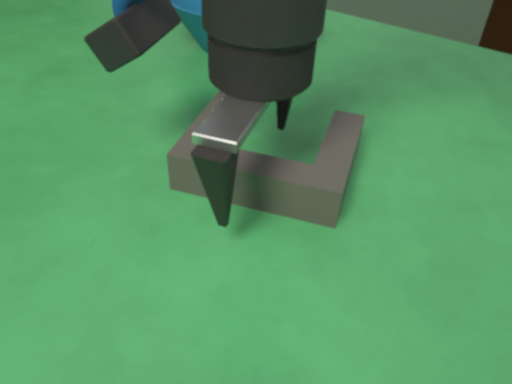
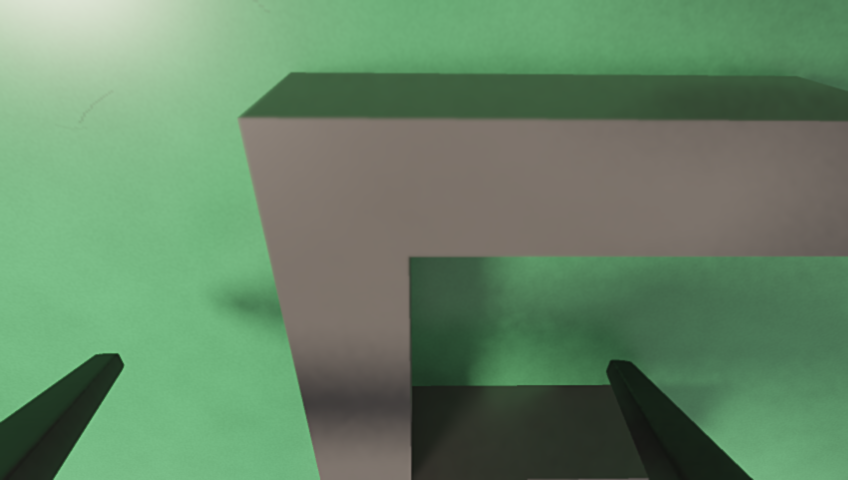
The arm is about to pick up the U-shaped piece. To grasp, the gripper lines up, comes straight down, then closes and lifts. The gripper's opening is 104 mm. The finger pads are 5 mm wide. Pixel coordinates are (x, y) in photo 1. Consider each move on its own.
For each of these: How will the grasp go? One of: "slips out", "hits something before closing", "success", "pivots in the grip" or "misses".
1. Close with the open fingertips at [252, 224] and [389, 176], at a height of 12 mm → slips out
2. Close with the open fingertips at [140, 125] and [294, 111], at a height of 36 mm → misses
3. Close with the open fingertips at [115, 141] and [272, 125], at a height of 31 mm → misses
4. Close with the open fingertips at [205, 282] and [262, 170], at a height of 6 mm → success
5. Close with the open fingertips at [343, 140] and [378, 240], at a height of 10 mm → hits something before closing
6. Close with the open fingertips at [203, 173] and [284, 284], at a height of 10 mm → hits something before closing
